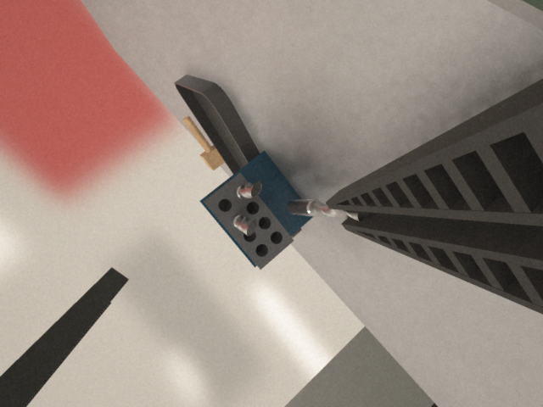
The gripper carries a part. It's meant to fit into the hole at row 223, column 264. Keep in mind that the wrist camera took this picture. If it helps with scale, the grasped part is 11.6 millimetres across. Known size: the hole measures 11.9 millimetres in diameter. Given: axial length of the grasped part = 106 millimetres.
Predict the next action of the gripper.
Shift the part 15 mm left and 16 mm down in the image. Then guide it straight in.
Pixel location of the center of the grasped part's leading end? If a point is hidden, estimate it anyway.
[293, 207]
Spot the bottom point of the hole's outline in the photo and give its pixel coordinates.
[264, 229]
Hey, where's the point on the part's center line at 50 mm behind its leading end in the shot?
[317, 208]
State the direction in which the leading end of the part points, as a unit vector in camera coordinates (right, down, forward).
[-0.24, 0.00, 0.97]
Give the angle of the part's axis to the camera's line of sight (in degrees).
18 degrees
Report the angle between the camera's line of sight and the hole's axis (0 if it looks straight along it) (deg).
13 degrees
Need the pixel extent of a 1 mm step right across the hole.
1.0
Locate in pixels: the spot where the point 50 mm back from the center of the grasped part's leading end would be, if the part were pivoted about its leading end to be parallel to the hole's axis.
[316, 208]
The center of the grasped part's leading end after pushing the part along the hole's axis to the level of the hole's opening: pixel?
[280, 206]
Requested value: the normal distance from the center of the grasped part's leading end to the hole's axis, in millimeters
22 mm
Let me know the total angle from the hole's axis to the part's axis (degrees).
1 degree
